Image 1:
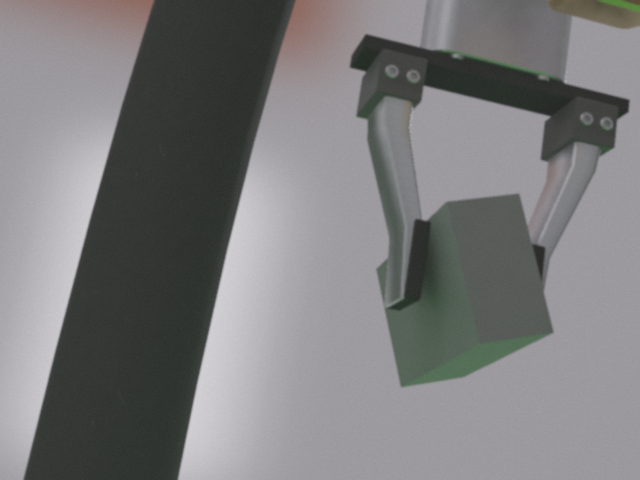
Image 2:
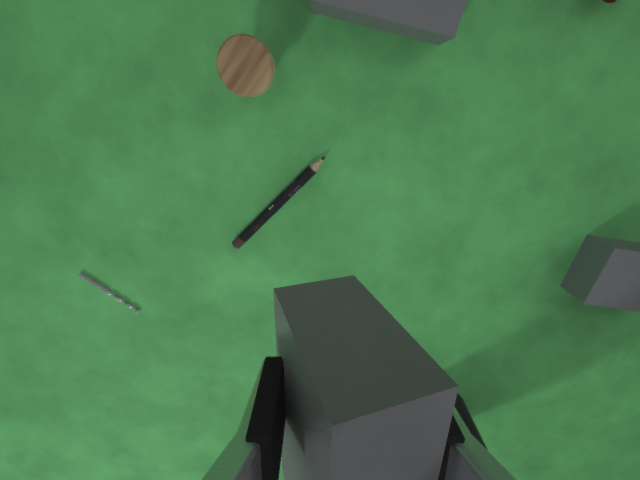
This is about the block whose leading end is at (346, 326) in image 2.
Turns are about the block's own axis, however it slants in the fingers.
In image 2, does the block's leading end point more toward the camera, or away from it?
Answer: Toward

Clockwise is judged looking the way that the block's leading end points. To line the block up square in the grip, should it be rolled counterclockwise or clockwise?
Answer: Counterclockwise

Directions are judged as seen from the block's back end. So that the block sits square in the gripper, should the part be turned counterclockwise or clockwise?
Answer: Counterclockwise
